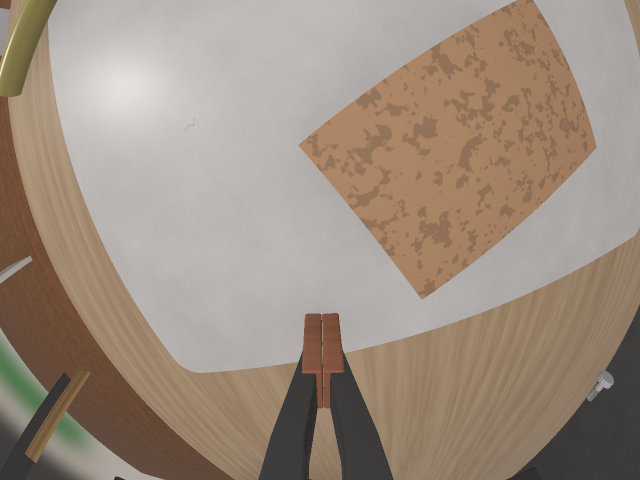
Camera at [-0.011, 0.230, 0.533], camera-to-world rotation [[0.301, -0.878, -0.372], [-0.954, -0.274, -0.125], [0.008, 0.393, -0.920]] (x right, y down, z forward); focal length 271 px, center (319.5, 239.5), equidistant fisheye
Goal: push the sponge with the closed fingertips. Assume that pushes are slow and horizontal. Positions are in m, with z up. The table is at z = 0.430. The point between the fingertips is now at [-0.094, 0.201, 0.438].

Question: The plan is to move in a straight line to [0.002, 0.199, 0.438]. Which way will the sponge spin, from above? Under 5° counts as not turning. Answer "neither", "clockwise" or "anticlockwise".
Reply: clockwise
